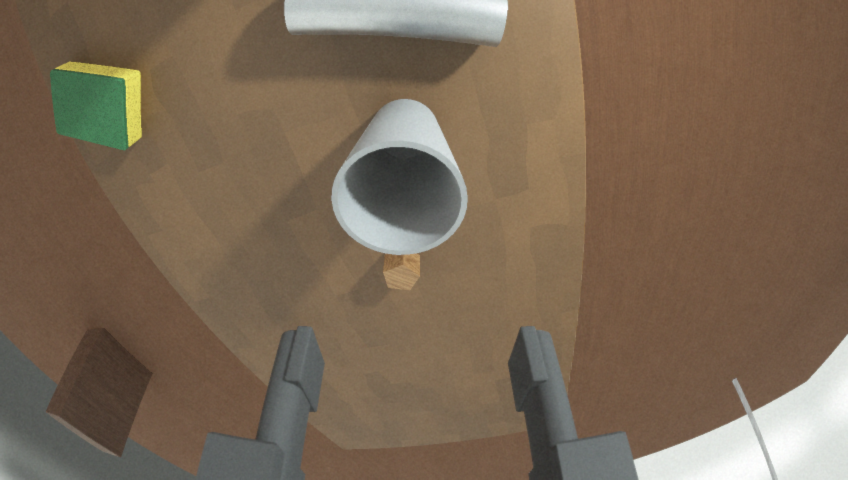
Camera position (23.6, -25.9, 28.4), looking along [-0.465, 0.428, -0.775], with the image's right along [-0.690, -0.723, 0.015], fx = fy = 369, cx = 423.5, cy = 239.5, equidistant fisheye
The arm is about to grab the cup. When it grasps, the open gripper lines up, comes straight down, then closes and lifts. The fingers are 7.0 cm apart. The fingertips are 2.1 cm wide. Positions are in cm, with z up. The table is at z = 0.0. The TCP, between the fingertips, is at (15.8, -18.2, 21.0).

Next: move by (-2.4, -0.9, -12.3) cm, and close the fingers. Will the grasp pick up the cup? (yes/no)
yes
